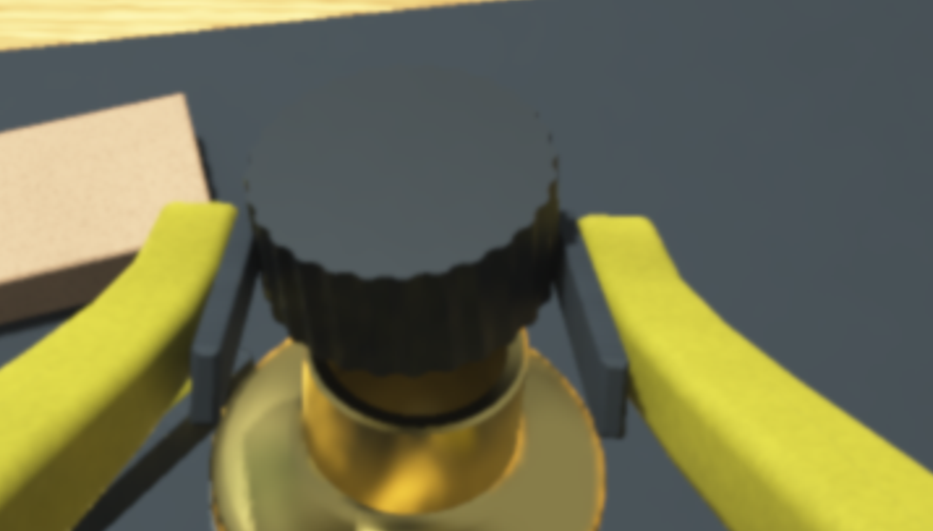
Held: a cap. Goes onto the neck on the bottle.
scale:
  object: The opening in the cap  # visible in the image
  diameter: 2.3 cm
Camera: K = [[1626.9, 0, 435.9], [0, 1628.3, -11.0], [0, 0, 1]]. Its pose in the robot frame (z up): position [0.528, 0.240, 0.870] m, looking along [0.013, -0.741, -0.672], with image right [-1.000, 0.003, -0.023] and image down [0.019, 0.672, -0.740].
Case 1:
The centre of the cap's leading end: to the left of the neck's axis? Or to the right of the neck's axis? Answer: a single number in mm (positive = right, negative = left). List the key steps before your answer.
Leading end at [410, 260], neck at [416, 340]
Gap along the axis ≈ 9.6 mm
Pushed straight on, it lands at [406, 331]
Its miss has a component of 11.1 px left
Scale that way ≈ 10.53 px/mm
Offset = 11.1 / 10.53 = 1.1 mm
So: -1.1

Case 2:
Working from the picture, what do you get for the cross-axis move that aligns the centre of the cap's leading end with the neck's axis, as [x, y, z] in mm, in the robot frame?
[-1.0, 1.1, 0.0]

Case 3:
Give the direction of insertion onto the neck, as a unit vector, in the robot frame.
[0.08, 0.10, -0.99]

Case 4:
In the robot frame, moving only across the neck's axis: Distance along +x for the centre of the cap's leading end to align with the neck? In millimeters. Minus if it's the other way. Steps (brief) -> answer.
Move right ≈ 1.1 mm, along [-1.00, 0.04, -0.07]
Move to the far side ≈ -1.0 mm, along [-0.04, -0.99, -0.11]
x: 1.1 × -1.0 + -1.0 × -0.04 = -1.1 mm
So: -1.1

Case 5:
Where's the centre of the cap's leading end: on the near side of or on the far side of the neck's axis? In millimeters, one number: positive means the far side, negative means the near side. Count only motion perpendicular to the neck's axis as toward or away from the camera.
1.0

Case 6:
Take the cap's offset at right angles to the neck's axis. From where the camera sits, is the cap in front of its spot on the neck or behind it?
behind

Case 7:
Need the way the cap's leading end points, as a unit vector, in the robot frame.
[-0.04, 0.10, -0.99]

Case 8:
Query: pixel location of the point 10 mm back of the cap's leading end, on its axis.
[402, 180]

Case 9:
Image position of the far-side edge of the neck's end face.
[421, 262]

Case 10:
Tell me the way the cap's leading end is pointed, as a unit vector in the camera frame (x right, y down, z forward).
[0.06, 0.80, 0.59]

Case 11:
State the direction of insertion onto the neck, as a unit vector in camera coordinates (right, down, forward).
[-0.05, 0.80, 0.59]

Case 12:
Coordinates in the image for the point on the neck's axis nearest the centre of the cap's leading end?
[421, 269]
